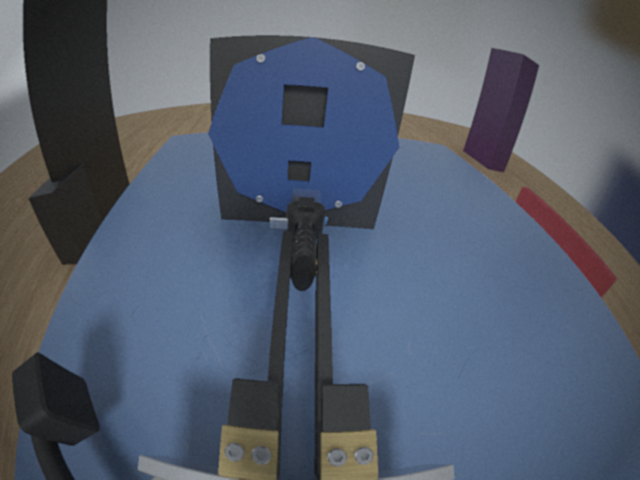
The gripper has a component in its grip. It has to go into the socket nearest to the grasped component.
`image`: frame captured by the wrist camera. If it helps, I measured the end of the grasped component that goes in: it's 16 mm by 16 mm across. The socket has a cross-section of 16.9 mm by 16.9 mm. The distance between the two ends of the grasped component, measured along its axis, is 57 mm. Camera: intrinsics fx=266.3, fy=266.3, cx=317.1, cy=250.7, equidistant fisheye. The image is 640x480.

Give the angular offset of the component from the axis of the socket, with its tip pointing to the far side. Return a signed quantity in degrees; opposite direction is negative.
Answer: -6.8

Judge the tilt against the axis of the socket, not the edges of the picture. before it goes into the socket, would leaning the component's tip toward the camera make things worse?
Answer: yes
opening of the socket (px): (299, 171)
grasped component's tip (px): (306, 199)
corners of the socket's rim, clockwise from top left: (288, 160), (311, 161), (309, 182), (287, 180)
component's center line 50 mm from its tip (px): (303, 263)
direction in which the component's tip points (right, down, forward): [-0.01, -0.75, 0.66]
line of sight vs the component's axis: 37.3°
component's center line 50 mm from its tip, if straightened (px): (304, 255)
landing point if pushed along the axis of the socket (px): (307, 172)
